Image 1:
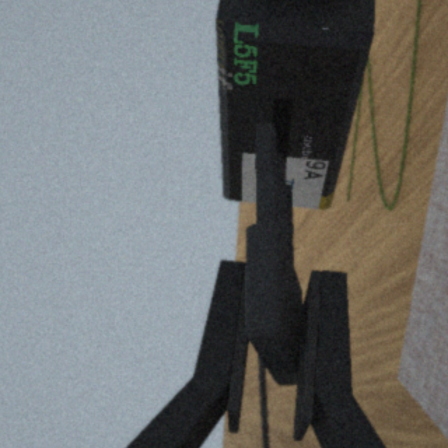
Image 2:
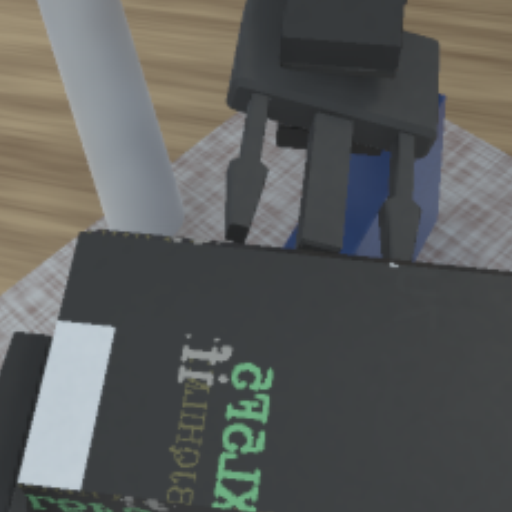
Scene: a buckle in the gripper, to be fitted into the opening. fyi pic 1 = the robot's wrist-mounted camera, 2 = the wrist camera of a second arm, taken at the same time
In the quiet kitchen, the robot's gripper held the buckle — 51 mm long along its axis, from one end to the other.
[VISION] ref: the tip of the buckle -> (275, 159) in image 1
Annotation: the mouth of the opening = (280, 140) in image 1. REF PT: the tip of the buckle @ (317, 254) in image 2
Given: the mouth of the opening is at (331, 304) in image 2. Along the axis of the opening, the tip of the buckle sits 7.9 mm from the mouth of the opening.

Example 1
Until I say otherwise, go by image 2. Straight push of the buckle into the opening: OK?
Not yet. Tilt the buckle's tail end 6° to the near side, pivoting on its leading end. Twist it 13° clockwise, as seen from its tail end. Move the buckle 2.7 mm right and 0.6 mm to the far side. Then guide it straight in.

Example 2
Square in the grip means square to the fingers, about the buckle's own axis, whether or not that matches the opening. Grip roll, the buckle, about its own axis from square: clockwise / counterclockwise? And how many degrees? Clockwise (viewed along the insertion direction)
Counterclockwise, 13°

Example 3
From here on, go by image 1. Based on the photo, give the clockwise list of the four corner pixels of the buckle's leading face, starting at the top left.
(255, 124), (273, 121), (292, 190), (276, 191)

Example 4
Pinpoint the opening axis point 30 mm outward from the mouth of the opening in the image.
(268, 245)

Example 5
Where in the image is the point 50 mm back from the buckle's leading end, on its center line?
(278, 359)

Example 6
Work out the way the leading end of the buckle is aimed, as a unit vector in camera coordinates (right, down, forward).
[0.02, -0.89, 0.45]

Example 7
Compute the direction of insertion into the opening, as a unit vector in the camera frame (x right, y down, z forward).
[0.12, -0.89, 0.44]

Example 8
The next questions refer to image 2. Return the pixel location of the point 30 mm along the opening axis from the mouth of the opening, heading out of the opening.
(347, 140)

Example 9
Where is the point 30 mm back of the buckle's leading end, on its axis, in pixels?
(332, 110)

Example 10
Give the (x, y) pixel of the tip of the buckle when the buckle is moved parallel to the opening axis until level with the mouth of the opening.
(312, 300)

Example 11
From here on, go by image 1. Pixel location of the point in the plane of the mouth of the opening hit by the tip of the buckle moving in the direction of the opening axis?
(278, 133)

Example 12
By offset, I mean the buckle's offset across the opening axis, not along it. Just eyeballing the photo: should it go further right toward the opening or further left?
It should go further right.

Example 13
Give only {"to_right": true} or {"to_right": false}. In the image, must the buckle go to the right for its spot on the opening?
{"to_right": true}

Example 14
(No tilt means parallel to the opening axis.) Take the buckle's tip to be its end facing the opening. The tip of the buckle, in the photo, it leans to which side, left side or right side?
left

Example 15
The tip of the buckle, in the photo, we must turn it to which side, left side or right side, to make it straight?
right
